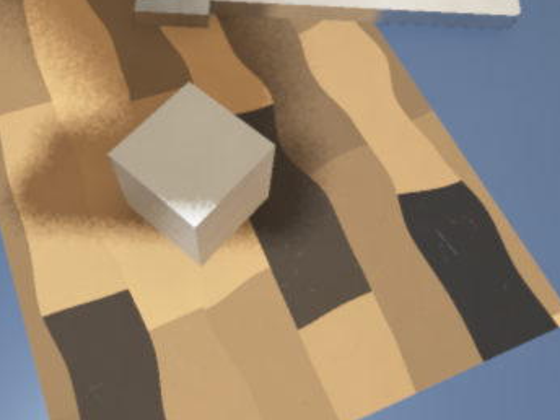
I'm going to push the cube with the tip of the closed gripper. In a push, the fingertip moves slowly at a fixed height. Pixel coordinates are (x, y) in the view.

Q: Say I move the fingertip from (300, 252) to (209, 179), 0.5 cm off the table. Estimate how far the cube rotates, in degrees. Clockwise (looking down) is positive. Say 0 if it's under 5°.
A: -40
